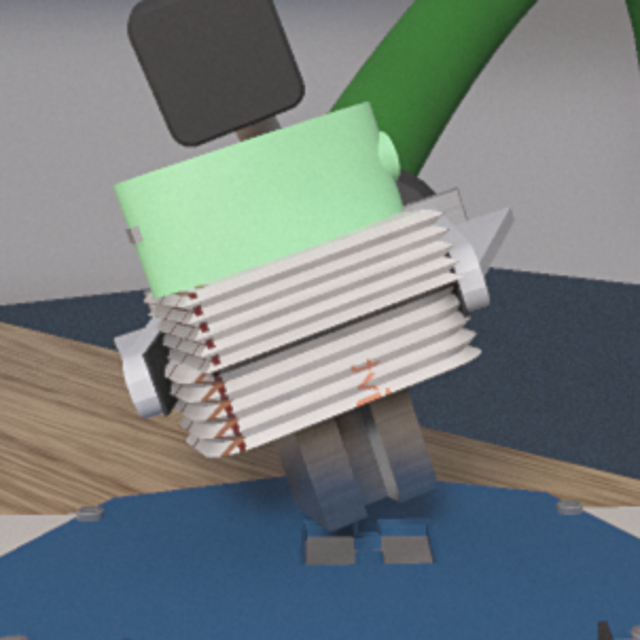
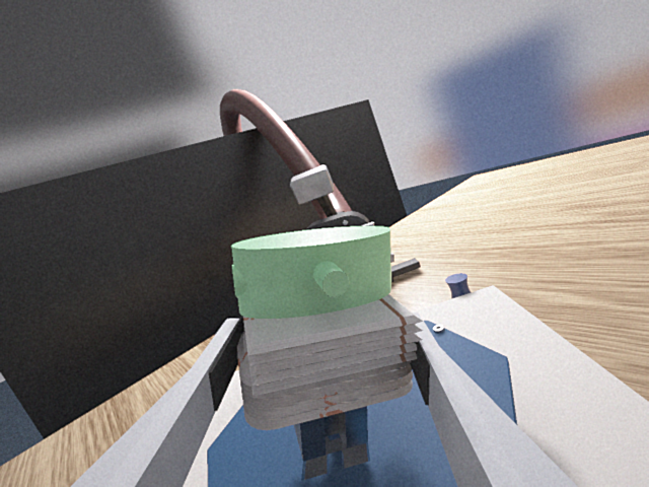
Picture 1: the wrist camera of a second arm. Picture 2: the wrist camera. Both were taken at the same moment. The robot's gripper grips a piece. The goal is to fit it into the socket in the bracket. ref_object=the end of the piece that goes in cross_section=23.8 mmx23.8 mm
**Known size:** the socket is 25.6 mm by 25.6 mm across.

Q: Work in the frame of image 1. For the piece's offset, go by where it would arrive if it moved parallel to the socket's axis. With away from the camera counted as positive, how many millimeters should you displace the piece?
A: -2.2 mm
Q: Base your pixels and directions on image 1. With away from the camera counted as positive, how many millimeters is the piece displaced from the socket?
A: 2.2 mm
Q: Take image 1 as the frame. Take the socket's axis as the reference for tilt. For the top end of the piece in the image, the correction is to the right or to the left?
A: right
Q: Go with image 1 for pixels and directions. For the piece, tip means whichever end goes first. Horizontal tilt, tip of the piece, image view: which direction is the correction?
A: Left
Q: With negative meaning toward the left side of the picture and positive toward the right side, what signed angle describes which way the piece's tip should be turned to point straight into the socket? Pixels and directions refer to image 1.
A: -18°
